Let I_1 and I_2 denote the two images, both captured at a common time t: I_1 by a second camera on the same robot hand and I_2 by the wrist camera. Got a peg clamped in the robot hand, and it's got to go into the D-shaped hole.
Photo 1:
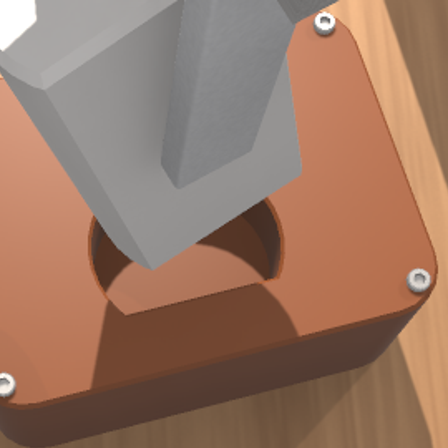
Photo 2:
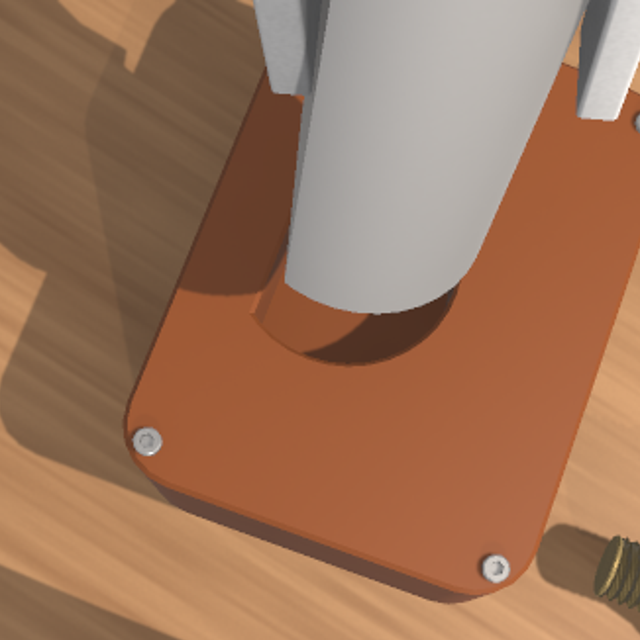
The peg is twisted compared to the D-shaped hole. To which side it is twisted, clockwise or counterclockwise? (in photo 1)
Counterclockwise
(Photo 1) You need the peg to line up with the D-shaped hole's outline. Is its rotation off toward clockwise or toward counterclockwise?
It's off toward counterclockwise.
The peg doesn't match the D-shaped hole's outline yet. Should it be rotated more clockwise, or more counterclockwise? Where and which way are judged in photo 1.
It should be rotated more clockwise.
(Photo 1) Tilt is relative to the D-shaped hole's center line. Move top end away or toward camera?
away
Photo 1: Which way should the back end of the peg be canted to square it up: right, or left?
It should be canted right.
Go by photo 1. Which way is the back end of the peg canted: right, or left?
It's canted left.
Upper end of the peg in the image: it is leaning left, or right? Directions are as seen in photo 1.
left
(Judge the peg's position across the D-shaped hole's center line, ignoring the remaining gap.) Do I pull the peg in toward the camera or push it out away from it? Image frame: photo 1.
Pull it in toward the camera, 1.7 mm.
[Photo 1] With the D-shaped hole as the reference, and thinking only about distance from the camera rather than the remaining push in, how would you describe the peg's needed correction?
Closer to the camera
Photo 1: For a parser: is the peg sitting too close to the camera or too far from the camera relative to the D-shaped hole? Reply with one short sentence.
It is too far from the camera.
